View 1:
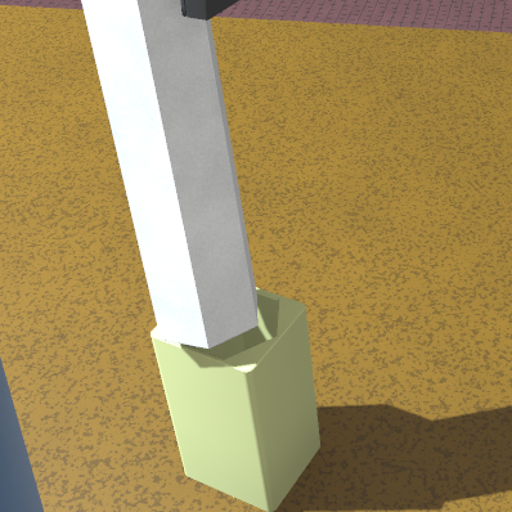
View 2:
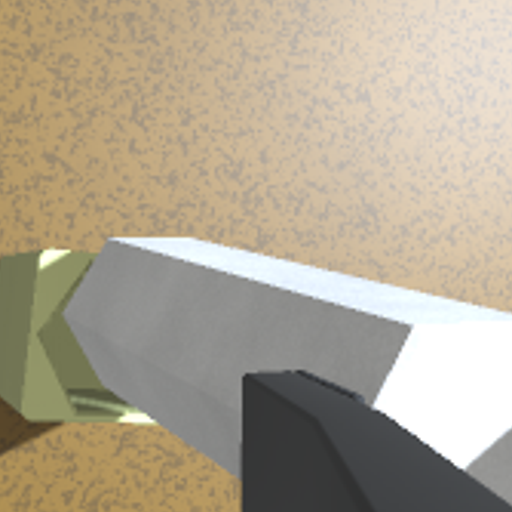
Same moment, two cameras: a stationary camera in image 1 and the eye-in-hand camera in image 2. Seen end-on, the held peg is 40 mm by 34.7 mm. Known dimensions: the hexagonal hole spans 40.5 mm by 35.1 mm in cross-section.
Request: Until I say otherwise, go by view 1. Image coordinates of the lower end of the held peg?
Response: (210, 319)

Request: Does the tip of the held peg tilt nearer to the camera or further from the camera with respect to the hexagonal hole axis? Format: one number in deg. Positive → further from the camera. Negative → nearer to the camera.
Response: -9

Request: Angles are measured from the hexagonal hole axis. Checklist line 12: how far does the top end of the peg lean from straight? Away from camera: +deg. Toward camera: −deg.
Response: 9°

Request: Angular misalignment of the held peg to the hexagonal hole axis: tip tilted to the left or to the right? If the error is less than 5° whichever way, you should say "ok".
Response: ok

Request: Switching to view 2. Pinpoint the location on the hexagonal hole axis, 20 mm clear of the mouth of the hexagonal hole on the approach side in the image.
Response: (147, 343)

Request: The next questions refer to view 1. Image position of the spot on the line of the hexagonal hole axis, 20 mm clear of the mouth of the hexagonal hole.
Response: (222, 279)

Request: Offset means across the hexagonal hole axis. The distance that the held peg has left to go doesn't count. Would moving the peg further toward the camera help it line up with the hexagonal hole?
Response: No

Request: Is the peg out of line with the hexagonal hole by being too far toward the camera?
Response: Yes

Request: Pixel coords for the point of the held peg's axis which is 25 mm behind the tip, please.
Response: (199, 261)

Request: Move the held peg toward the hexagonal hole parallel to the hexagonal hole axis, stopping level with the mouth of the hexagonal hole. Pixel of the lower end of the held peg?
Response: (212, 329)

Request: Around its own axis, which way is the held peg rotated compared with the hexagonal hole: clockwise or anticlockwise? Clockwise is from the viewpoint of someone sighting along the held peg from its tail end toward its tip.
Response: anticlockwise

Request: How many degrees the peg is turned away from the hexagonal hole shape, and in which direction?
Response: 6° counterclockwise

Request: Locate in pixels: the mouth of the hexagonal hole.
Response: (229, 319)

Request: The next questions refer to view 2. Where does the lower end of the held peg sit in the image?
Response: (145, 309)

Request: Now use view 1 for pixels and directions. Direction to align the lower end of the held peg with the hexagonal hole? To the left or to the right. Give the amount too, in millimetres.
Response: 6.6 mm right

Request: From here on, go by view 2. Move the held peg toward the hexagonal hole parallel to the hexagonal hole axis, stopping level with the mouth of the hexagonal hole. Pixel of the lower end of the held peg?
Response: (139, 308)

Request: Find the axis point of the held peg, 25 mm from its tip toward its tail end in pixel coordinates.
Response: (182, 325)

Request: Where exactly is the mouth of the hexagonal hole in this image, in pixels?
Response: (128, 339)

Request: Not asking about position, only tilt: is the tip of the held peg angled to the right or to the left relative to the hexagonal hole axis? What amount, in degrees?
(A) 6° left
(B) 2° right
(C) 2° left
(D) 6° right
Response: A

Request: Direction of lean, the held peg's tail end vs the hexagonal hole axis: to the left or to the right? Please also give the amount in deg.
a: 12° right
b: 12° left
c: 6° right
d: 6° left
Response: c
